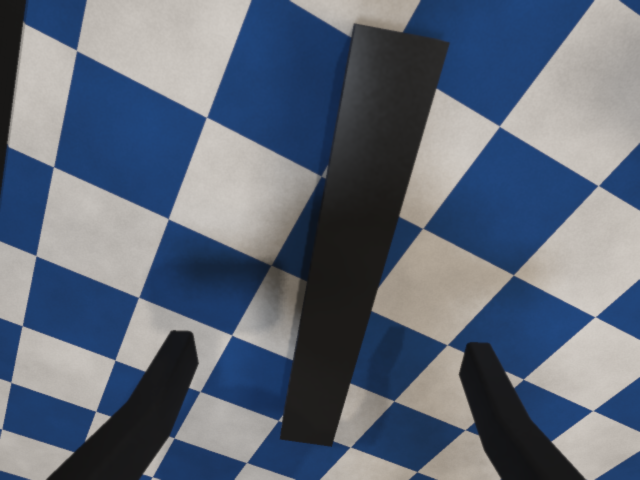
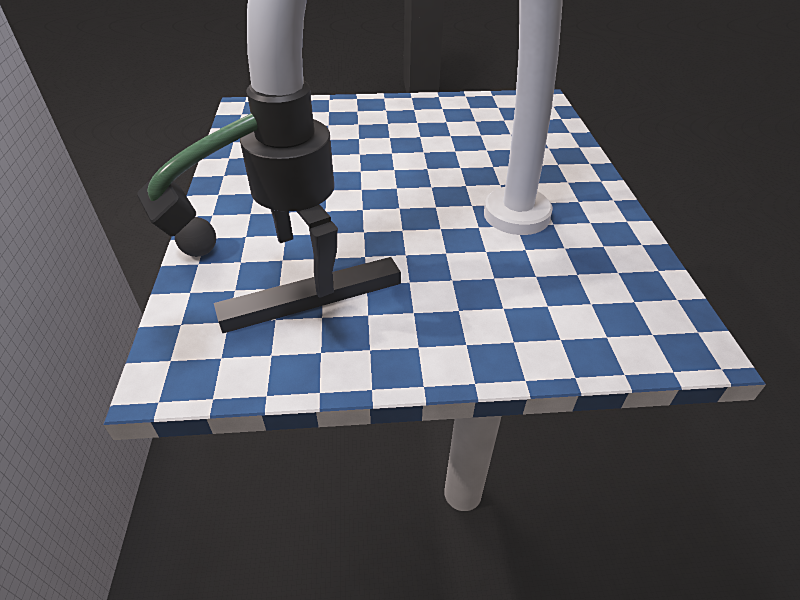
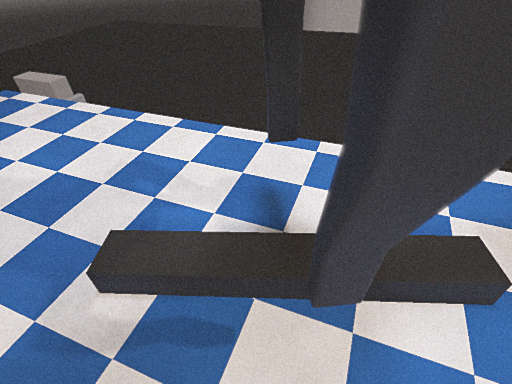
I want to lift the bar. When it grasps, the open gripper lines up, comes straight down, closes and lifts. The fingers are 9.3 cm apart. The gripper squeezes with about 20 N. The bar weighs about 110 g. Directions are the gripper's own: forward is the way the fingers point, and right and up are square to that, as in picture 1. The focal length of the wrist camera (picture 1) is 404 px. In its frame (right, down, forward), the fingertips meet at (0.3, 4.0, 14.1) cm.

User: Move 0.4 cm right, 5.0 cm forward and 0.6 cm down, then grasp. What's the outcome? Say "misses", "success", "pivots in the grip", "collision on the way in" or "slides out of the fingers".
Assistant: success

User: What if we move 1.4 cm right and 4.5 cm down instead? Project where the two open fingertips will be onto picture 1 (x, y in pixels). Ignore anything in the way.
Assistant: (245, 431) and (476, 442)

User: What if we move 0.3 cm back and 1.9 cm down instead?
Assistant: (200, 391) and (454, 402)
